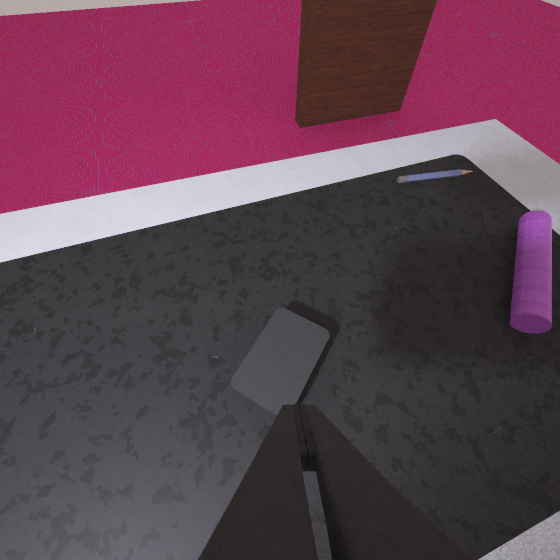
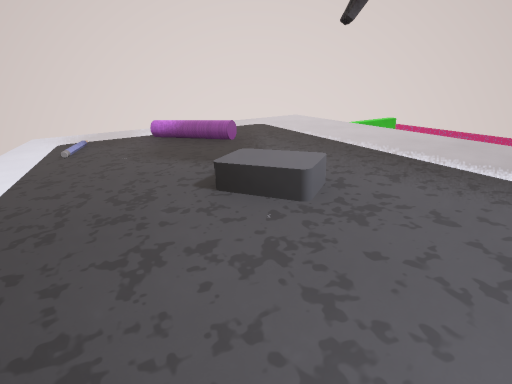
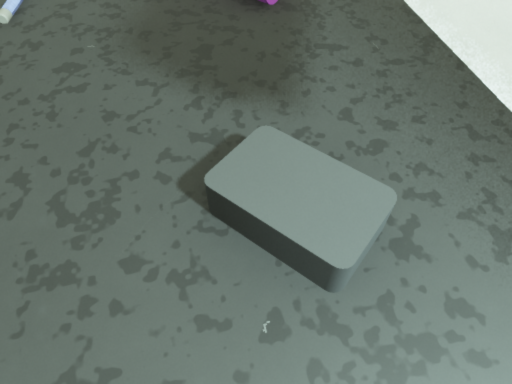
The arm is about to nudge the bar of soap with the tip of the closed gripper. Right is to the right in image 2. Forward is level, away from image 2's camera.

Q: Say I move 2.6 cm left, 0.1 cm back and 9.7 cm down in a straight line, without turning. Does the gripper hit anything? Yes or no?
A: Yes
